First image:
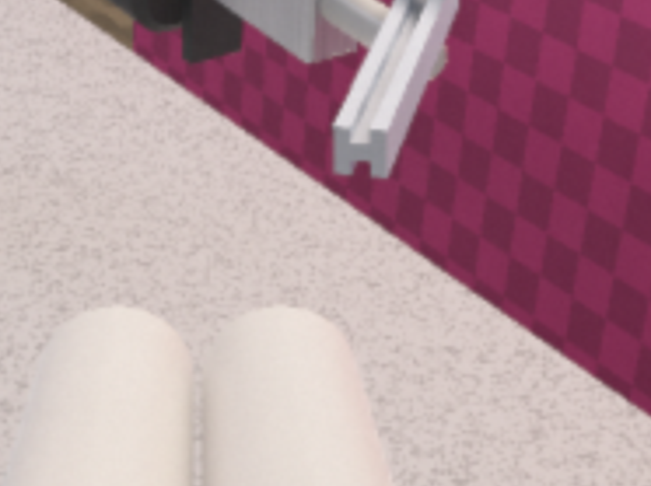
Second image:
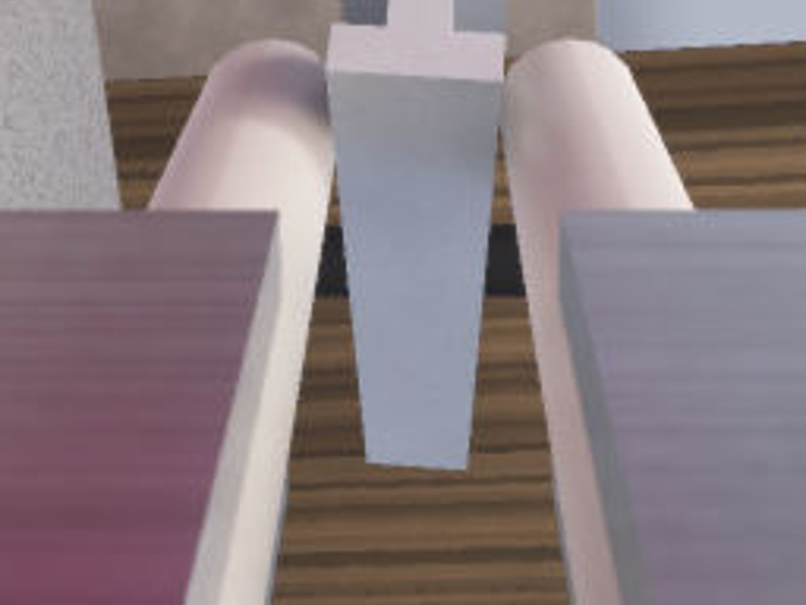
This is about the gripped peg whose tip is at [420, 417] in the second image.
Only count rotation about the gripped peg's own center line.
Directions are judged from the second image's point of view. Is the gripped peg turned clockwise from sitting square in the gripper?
Yes

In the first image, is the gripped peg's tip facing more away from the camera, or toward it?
Toward
